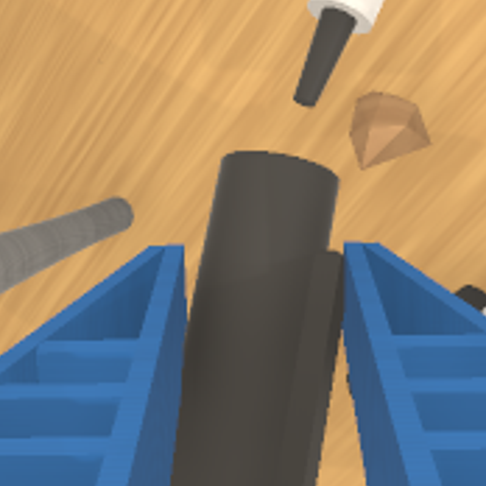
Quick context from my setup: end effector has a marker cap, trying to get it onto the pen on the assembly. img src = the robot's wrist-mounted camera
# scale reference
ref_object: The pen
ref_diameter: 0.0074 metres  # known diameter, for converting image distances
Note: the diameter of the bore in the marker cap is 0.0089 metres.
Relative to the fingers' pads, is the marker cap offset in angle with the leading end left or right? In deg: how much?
right, 12 degrees
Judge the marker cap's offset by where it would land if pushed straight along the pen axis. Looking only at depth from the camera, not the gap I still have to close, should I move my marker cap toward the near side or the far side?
Toward the near side.
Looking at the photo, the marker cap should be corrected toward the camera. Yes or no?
Yes
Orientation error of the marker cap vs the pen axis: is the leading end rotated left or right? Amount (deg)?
left, 11 degrees
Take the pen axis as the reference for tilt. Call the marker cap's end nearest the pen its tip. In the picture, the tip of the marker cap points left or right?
left
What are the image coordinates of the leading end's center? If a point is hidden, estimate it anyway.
(280, 168)
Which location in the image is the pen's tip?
(303, 102)
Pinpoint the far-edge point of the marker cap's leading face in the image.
(275, 182)
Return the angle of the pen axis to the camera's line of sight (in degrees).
73 degrees
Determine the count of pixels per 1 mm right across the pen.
10.5
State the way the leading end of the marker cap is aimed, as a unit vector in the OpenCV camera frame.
[0.19, -0.94, 0.28]
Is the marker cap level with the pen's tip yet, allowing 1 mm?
no
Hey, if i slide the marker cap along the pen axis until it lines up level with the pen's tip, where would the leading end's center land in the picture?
(302, 115)
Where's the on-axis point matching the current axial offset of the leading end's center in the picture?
(280, 158)
